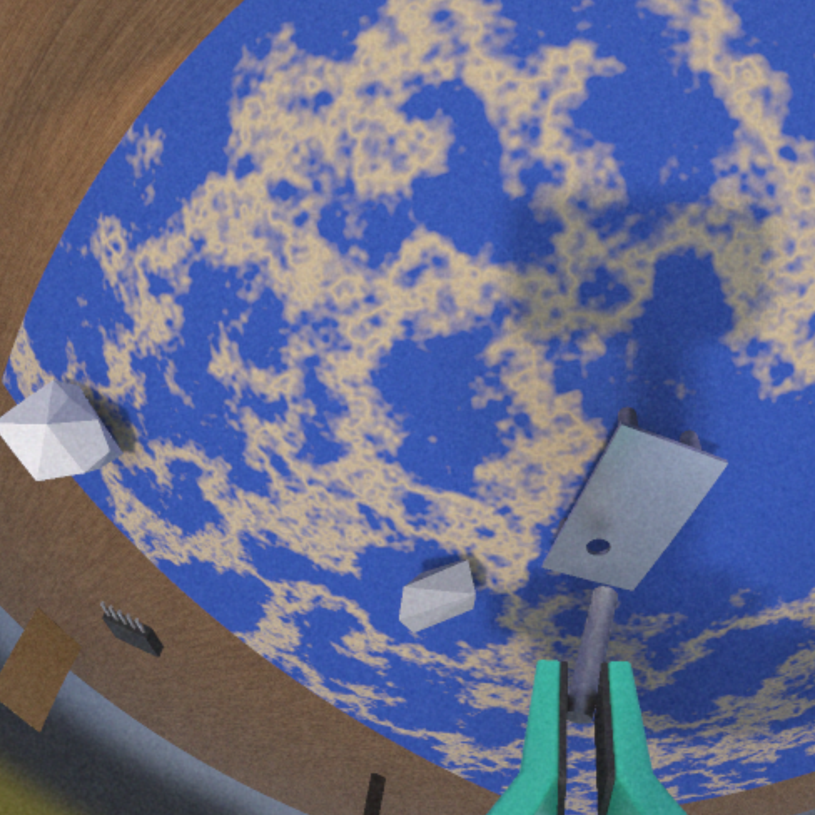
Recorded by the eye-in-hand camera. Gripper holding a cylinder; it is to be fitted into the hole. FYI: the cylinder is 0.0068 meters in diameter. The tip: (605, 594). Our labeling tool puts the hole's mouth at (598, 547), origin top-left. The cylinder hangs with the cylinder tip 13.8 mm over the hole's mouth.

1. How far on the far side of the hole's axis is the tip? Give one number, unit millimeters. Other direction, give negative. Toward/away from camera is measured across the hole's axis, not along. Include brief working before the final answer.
Tip at (605, 594), hole at (598, 547)
Gap along the axis ≈ 13.8 mm
Pushed straight in, it lands at (603, 556)
Its miss has a component of 9.7 px away from the camera
Scale that way ≈ 2.34 px/mm
Offset = 9.7 / 2.34 = 4.1 mm
Final answer: 4.1
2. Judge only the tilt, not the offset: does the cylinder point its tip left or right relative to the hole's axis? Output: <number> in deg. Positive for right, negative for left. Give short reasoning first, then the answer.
Tip at (605, 594)
30 mm back along its center line: (583, 691)
If it were straight, that would be at (609, 693)
The difference has a component of 25.8 px left
At about 4.28 px/mm, that's 25.8 / 4.28 = 6.0 mm
Its rear end leans asin(6.0 / 30) = 12° that way, so its tip points right
Final answer: 12
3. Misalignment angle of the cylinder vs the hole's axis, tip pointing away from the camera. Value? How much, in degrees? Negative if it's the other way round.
1
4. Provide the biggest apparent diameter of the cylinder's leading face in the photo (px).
25 px
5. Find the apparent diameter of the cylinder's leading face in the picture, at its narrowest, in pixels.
15 px
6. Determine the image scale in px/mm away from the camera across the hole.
2.4
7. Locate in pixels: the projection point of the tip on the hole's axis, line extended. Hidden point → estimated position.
(599, 585)
